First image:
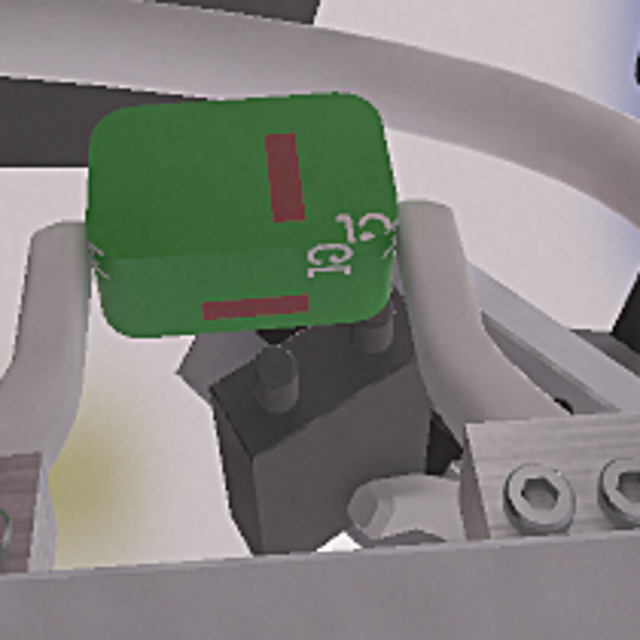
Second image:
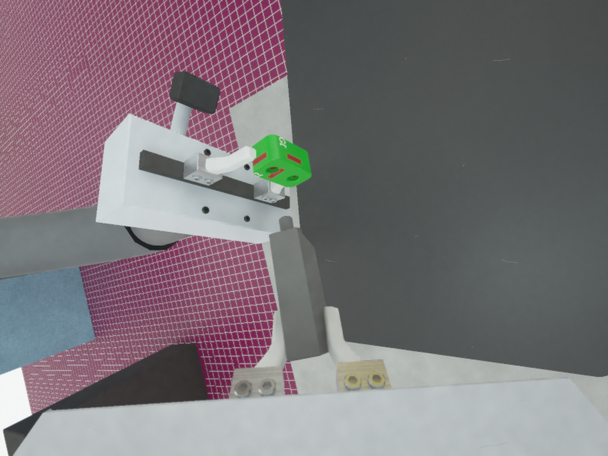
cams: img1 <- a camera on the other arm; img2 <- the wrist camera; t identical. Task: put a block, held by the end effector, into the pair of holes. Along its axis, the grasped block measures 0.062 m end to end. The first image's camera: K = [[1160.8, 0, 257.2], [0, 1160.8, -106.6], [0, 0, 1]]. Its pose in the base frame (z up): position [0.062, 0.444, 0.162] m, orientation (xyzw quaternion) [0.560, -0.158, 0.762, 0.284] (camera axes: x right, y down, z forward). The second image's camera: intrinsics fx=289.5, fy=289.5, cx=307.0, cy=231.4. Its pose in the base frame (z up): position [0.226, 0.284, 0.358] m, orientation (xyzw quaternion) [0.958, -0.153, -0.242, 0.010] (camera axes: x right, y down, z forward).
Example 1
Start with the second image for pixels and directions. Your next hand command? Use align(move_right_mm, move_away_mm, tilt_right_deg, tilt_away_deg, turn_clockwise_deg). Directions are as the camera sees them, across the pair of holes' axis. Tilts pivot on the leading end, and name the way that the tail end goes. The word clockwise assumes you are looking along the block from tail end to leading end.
align(0.0, 15.3, -1, 4, -26)

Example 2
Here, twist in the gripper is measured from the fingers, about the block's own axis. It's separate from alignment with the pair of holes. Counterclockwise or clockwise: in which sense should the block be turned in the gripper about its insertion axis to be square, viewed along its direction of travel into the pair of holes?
Clockwise

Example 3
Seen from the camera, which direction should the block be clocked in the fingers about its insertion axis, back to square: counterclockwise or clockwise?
clockwise

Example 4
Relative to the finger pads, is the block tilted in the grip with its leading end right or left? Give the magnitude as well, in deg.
left, 7°

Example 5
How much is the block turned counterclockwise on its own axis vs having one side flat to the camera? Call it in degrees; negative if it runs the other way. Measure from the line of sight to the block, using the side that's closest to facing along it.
14
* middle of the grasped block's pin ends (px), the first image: (324, 335)
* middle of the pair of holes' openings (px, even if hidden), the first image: (243, 255)
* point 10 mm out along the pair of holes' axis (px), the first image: (245, 301)
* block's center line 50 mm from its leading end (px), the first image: (327, 470)
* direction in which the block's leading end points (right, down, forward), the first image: [-0.05, -0.74, -0.67]
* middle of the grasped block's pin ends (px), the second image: (290, 224)
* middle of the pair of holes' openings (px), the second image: (283, 175)
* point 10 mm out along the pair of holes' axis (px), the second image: (285, 190)
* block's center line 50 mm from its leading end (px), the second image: (308, 326)
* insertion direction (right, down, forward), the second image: [-0.16, -0.94, 0.30]
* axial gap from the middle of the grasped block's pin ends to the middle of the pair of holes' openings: 37 mm
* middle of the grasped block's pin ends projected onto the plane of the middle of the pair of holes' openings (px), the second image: (281, 161)
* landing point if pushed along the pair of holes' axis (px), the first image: (328, 181)

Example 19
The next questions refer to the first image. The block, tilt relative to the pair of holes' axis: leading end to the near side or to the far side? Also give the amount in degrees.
near side, 4°

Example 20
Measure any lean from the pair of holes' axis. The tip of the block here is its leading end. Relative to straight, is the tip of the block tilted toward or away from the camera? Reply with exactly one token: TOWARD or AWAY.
TOWARD
